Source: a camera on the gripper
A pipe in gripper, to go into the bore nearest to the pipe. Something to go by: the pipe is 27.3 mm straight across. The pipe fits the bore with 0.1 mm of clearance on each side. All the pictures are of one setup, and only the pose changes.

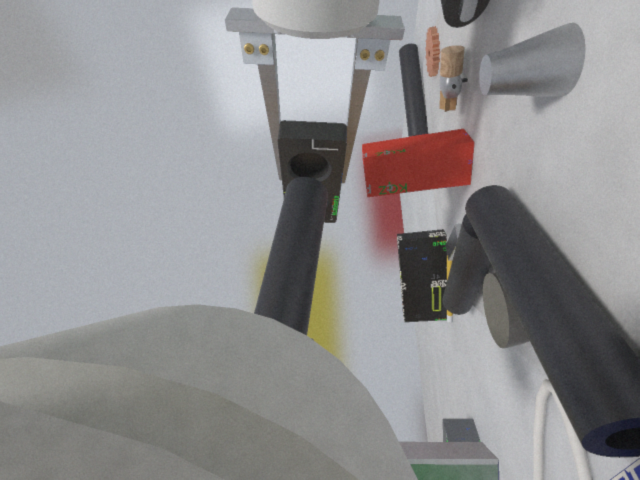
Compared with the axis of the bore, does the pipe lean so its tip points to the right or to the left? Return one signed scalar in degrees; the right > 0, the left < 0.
+5
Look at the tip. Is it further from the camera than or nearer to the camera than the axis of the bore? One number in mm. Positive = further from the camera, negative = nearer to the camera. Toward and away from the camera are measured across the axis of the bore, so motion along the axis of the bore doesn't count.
-6.8
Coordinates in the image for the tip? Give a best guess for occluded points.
(307, 192)
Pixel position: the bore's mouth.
(309, 168)

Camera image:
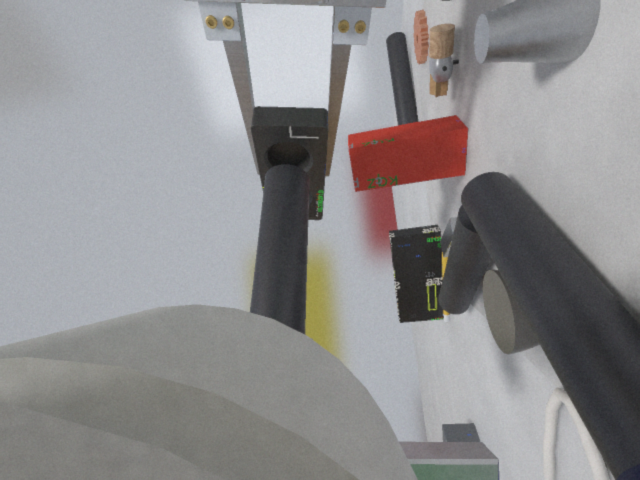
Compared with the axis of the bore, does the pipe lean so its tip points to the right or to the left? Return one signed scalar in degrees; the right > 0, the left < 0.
0
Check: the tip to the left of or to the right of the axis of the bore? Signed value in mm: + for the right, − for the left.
0.0
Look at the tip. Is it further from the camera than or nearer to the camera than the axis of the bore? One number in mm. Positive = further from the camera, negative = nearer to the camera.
0.0
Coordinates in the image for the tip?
(287, 179)
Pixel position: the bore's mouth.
(288, 160)
